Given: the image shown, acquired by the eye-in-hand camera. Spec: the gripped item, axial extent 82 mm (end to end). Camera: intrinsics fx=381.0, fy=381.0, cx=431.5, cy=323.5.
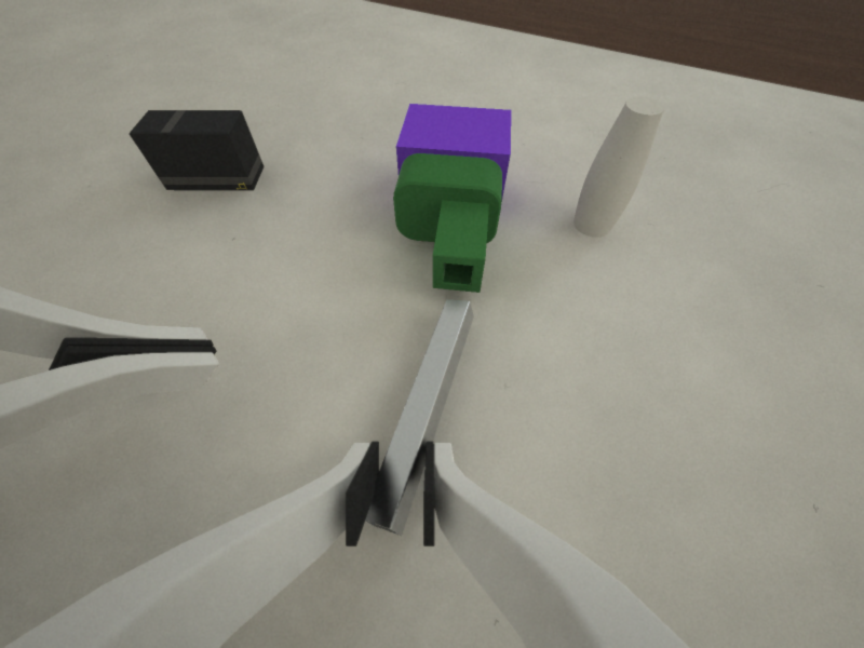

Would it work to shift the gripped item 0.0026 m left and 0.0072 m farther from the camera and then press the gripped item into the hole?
Not yet. That move goes the wrong way. Tilt the gripped item's tail end 11° right, pivoting on its tip. Twist it 15° clockwise, as seen from its tail end. Shift the gripped item 0.0026 m left and 0.0072 m closer to the camera. Then slide it straight in.
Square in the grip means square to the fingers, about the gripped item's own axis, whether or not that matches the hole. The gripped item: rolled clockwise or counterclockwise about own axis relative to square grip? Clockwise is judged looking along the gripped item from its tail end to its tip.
counterclockwise
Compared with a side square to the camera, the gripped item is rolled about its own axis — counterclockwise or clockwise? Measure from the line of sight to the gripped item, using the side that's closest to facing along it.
counterclockwise
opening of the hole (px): [457, 275]
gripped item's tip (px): [460, 308]
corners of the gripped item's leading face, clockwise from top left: [445, 299], [469, 301], [474, 317], [451, 315]
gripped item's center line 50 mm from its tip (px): [418, 424]
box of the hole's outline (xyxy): [443, 263, 472, 285]
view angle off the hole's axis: 48°
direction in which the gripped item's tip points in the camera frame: [0.31, -0.78, 0.54]
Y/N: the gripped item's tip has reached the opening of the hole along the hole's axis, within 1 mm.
no
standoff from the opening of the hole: 0.0111 m
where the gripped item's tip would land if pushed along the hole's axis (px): [462, 287]
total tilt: 11°
